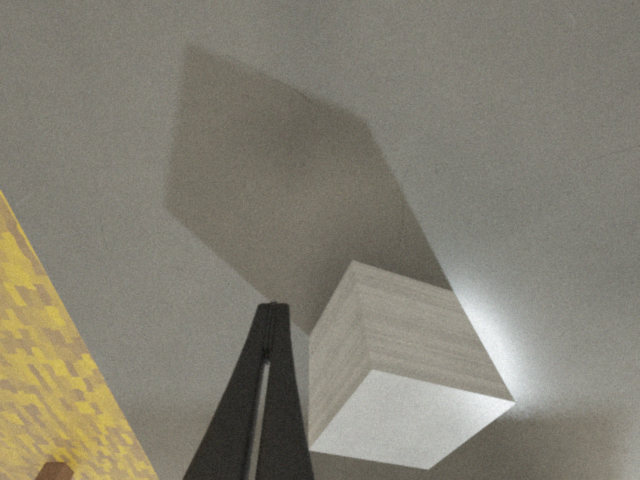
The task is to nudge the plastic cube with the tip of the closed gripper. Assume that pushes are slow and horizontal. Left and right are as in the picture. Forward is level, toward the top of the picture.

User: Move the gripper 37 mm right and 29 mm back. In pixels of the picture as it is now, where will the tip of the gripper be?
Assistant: (394, 370)

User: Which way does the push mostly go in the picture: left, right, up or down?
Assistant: right

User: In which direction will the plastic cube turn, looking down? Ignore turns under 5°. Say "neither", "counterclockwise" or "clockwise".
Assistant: clockwise

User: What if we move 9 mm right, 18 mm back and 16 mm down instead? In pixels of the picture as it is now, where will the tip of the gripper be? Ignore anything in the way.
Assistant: (307, 311)

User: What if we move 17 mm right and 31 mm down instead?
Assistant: (330, 246)

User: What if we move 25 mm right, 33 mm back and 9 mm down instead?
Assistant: (352, 356)

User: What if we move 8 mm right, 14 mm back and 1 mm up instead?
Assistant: (306, 345)
